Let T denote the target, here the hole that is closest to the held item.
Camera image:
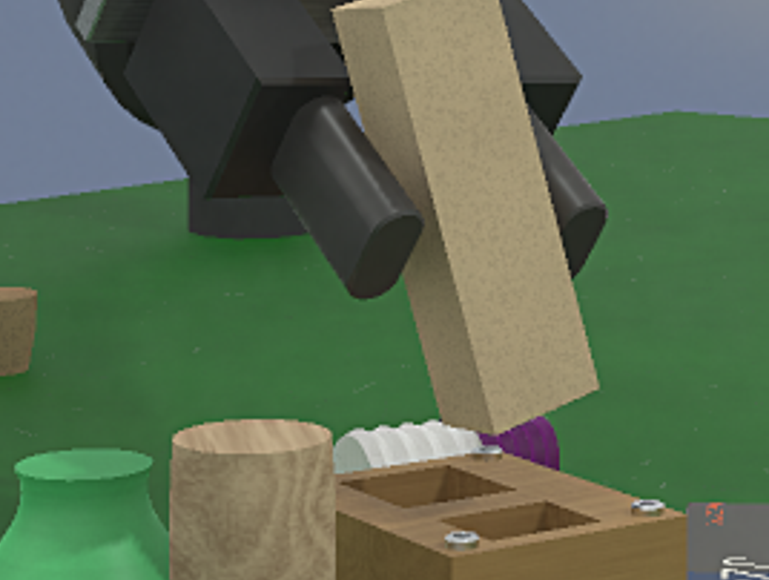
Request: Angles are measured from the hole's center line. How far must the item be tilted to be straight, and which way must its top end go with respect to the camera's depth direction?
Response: 4 degrees, top end away from the camera
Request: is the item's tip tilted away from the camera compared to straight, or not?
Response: yes
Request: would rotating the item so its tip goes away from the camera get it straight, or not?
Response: no
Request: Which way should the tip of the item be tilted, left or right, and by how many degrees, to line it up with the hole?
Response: Left, 14 degrees
